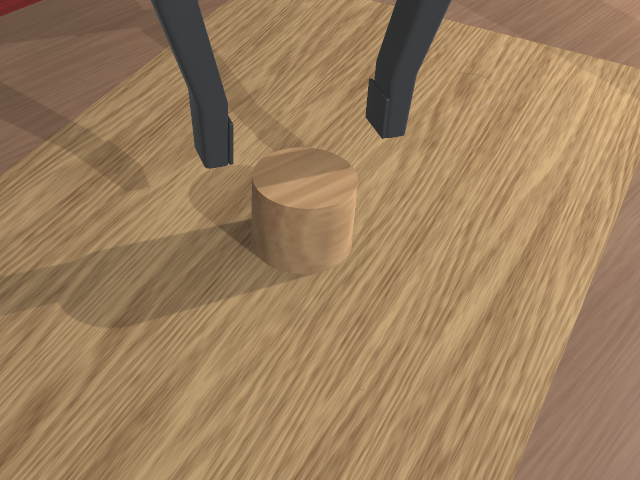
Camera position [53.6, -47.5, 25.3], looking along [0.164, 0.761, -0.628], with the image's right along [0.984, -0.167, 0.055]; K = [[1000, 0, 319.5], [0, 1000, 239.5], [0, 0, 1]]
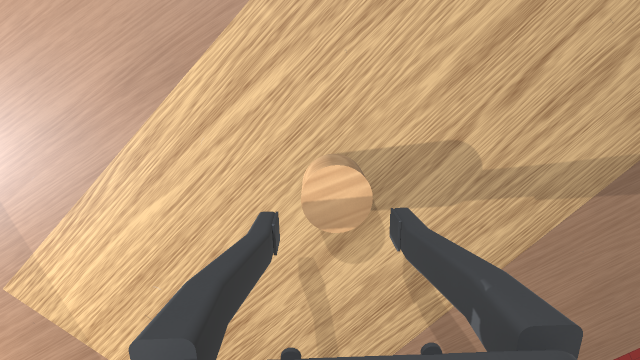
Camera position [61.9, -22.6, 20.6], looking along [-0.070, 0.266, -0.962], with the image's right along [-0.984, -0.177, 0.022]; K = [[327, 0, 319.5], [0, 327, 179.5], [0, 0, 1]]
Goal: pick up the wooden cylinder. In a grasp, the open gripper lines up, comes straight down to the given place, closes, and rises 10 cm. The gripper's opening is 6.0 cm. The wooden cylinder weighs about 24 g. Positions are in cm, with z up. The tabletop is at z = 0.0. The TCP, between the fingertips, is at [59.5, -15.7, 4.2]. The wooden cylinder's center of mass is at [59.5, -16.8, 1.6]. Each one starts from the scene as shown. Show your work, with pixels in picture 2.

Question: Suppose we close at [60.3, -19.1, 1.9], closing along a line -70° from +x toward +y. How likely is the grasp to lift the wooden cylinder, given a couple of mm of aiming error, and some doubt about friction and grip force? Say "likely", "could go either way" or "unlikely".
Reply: Open fingertips: [320, 100] and [336, 200]
Their height above the table: 1.9 cm
Way in: a finger hits the wooden cylinder at [352, 206].
Answer: unlikely

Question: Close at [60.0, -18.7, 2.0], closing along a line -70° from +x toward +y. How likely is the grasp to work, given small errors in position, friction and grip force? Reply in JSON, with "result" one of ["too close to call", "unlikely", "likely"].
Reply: Open fingertips: [325, 109] and [340, 209]
Their height above the table: 2.0 cm
Way in: a finger hits the wooden cylinder at [356, 214].
Answer: {"result": "unlikely"}
